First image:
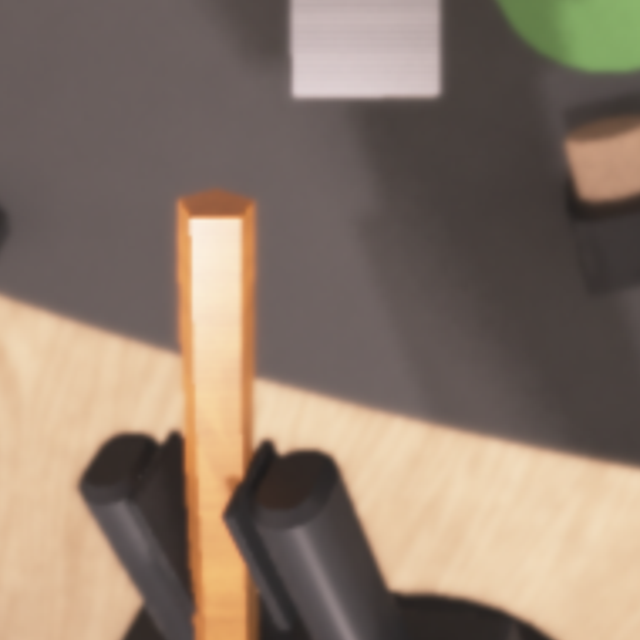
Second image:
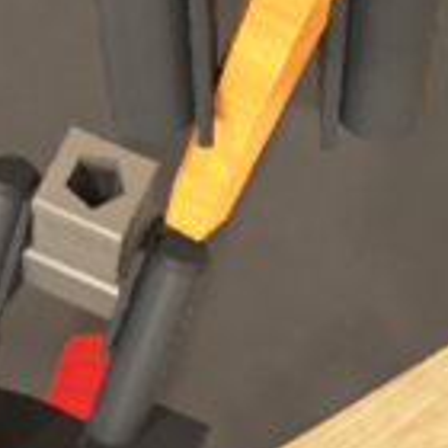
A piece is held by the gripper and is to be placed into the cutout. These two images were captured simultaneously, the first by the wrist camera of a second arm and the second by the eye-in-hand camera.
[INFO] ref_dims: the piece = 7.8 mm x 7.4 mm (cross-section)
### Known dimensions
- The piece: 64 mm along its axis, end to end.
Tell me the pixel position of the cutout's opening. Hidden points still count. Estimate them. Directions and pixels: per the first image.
(366, 77)
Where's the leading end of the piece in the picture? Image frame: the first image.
(216, 203)
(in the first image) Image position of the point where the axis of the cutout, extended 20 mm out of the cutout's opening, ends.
(368, 257)
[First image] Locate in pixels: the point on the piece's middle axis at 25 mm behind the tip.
(218, 408)
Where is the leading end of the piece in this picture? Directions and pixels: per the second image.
(194, 211)
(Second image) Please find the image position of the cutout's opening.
(96, 180)
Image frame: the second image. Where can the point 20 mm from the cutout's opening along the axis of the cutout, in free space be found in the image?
(101, 116)
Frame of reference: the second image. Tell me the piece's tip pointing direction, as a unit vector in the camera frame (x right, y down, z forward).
[-0.26, 0.48, 0.84]
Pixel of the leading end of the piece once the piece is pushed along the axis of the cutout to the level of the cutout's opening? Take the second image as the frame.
(184, 244)
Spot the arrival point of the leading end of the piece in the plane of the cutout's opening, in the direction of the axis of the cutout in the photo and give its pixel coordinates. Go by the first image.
(209, 89)
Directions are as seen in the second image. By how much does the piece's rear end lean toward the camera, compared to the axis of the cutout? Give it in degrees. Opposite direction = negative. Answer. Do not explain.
+1
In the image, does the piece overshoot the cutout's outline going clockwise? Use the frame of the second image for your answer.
No.
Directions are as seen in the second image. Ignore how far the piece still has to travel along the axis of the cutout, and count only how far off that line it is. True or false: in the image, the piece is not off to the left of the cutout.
True
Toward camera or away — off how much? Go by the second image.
7.2 mm toward the camera.
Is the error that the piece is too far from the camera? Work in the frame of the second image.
No
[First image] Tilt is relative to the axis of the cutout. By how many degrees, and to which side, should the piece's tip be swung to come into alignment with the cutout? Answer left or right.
3 degrees, left
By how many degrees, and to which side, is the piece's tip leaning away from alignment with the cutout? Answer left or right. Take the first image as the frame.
3 degrees, right
